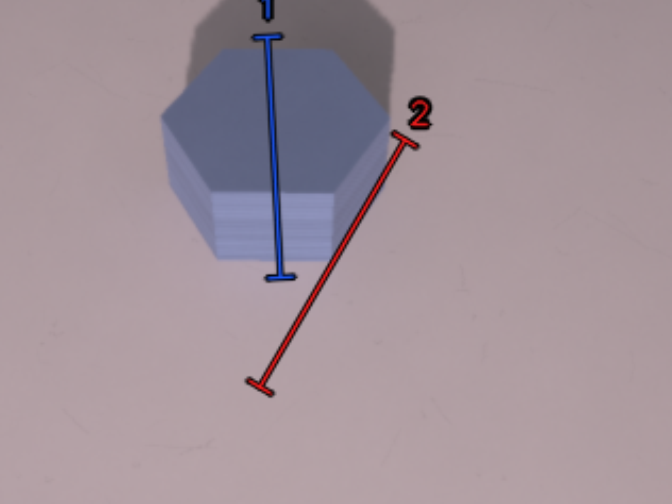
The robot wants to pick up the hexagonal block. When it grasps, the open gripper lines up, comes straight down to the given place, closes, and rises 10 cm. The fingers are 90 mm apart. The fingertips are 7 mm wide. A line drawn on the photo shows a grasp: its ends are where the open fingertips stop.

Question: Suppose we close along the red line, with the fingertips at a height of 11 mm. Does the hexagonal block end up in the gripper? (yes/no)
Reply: no
